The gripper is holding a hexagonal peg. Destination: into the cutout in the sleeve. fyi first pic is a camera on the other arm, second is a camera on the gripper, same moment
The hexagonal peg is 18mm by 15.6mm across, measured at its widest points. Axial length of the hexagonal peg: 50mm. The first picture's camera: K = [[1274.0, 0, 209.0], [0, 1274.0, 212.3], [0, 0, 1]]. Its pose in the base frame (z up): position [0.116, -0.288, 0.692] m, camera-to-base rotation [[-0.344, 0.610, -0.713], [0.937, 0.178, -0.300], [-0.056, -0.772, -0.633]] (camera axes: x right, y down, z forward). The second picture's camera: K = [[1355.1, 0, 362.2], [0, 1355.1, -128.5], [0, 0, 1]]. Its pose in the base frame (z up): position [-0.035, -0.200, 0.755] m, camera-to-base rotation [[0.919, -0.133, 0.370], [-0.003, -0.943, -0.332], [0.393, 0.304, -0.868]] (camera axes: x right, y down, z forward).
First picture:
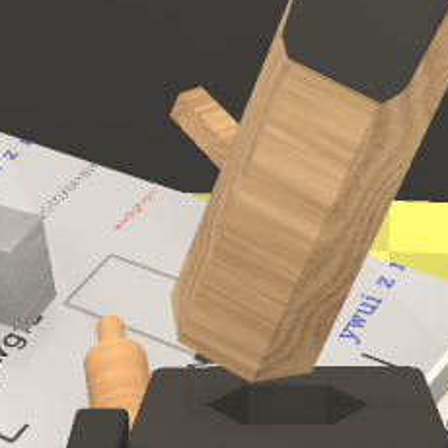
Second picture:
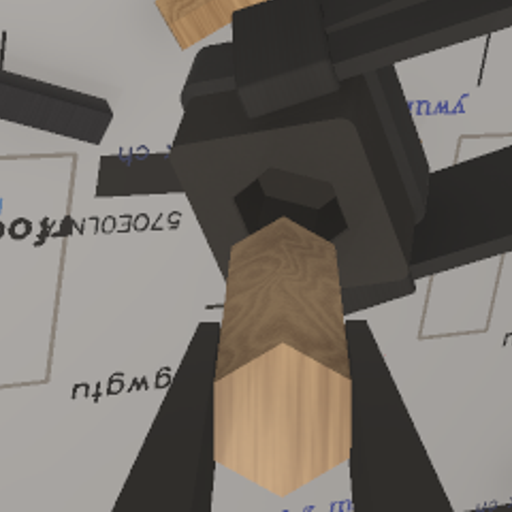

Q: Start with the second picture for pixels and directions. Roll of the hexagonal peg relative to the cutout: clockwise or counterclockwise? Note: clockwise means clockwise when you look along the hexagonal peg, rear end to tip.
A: Clockwise
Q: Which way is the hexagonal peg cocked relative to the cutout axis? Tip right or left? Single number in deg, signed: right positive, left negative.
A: -4
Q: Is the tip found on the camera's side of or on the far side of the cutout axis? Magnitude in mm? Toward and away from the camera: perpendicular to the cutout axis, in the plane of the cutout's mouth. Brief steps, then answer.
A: The second picture: tip at (283, 275), cutout at (290, 214)
The first picture: tip at (239, 333), cutout at (287, 402)
Let g be the gap along the axis, d the offset away from the second picture's camera, and s the offset to the right in the second picture
s ≈ 1.1 mm
In the second picture it looks 8.9 mm out along the axis: 0.69 g + 0.73 d = 8.9
In the first picture it looks -5.1 mm across the axis (right is positive): -0.88 d - 0.48 s = -5.1
Solving: g = 7.4 mm, d = 5.2 mm
Final answer: 5.2 mm to the far side
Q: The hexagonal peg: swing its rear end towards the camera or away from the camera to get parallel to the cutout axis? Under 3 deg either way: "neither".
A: Away
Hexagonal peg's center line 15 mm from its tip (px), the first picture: (289, 221)
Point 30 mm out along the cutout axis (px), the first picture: (284, 130)
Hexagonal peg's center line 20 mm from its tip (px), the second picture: (283, 324)
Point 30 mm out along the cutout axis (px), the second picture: (253, 368)
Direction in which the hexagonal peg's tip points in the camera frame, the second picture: [-0.06, -0.04, 1.00]
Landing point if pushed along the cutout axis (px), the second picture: (291, 240)
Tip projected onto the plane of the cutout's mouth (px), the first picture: (240, 398)
